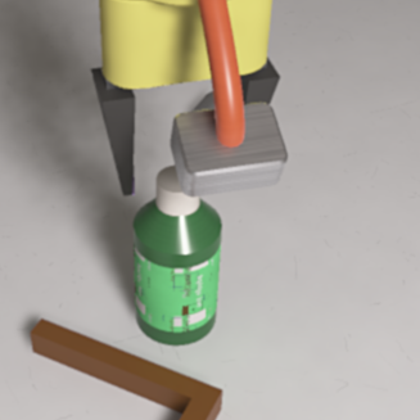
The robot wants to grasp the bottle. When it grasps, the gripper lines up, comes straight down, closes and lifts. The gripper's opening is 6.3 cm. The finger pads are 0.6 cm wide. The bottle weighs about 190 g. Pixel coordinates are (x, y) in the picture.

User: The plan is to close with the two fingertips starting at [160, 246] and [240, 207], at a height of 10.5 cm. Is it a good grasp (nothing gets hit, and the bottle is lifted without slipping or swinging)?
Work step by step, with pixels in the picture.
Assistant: Way in: clear.
Between the pads: nothing. They close 0.7 cm to the side of it.
Answer: No.
